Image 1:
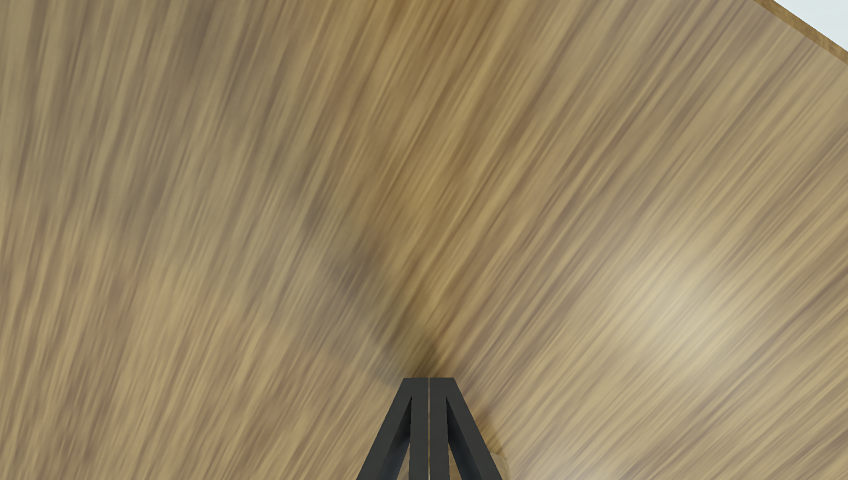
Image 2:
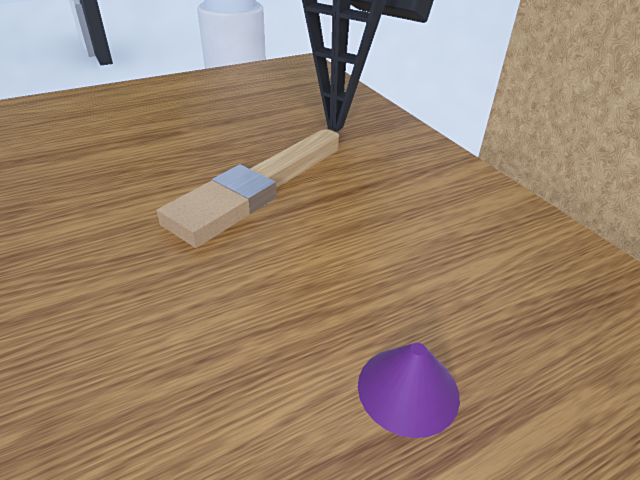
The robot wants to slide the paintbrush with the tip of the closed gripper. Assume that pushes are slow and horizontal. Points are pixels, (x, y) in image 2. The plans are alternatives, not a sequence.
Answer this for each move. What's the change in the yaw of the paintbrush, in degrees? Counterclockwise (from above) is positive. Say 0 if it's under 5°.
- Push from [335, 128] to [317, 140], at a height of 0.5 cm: 0
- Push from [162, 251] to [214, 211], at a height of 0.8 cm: 0
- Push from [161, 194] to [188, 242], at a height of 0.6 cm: 22
